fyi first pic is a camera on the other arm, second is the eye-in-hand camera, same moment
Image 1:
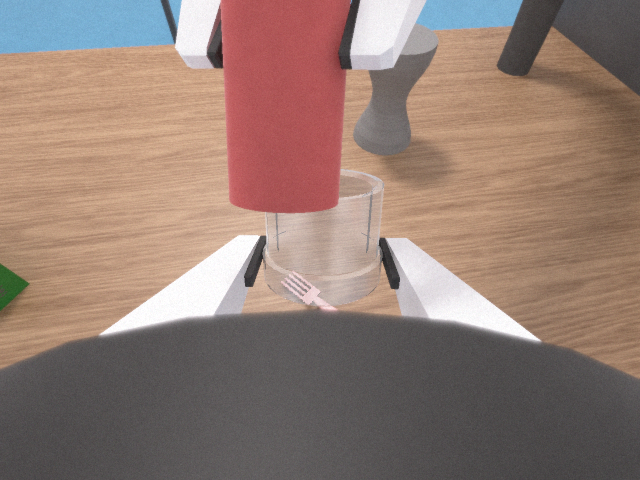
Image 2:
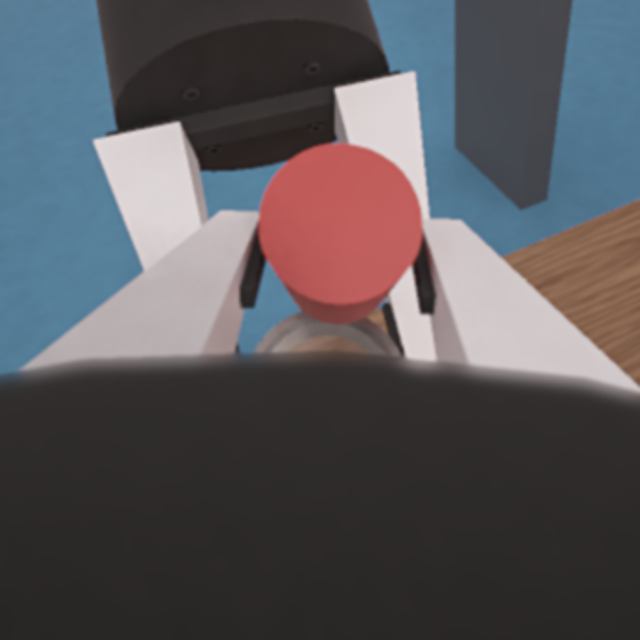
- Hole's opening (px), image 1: (323, 181)
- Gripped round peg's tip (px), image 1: (284, 199)
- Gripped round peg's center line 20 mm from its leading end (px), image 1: (285, 109)
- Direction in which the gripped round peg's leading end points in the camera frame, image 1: [-0.05, 0.95, 0.32]
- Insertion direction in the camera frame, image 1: [-0.02, 0.91, 0.42]
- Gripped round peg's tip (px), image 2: (338, 269)
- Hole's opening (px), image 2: (326, 388)
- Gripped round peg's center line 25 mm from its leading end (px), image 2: (339, 251)
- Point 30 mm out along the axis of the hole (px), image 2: (325, 376)
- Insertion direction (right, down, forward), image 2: [-0.02, 0.32, 0.95]
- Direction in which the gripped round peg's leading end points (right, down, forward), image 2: [-0.02, 0.21, 0.98]
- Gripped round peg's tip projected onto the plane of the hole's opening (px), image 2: (338, 272)
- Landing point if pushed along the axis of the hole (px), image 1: (285, 208)
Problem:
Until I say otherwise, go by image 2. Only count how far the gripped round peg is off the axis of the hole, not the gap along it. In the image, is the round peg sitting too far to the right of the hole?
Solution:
Yes
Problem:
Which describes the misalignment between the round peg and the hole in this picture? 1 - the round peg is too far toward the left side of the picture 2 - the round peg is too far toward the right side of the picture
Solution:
2
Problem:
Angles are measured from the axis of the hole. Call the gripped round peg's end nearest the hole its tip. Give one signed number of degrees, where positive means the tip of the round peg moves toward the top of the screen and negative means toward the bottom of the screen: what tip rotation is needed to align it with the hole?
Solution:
-6.4
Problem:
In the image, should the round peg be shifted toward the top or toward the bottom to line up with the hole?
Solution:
Toward the bottom
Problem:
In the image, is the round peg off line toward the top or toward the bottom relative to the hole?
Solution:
Toward the top
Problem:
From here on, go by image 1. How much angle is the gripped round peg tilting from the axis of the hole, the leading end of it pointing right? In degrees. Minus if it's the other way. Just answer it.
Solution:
-2.0
